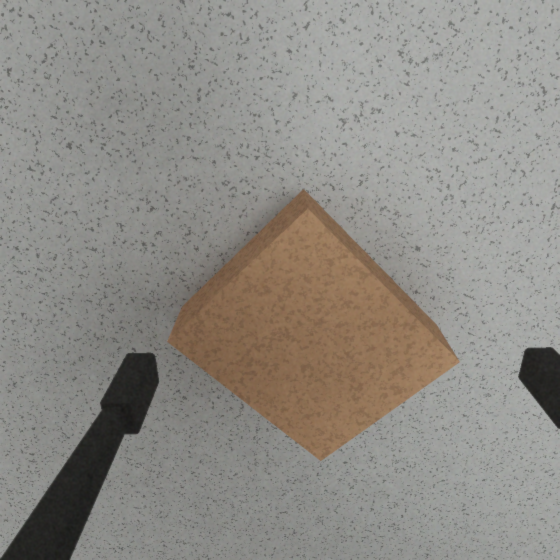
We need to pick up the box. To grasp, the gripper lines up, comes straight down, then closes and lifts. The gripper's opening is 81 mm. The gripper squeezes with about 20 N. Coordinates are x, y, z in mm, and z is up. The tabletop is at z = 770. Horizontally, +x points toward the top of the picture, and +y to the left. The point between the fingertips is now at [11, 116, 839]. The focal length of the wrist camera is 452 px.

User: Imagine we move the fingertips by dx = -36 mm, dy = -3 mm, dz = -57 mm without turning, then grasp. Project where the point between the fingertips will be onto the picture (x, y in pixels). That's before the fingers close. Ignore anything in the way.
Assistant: [324, 355]

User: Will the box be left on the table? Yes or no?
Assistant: Yes

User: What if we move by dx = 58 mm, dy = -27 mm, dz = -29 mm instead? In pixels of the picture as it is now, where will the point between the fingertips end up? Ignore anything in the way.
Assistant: [454, 79]

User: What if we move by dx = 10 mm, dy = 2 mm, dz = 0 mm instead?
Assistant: [332, 326]

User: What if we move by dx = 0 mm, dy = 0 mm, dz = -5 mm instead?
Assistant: [336, 352]

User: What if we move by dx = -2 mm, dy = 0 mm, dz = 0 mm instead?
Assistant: [339, 372]

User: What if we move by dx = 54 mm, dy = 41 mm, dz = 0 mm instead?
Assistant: [118, 107]

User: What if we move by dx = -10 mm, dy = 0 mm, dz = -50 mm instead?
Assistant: [319, 303]

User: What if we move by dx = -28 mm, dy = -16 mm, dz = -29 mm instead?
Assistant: [374, 385]

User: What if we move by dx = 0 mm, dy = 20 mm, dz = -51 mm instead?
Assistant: [257, 273]
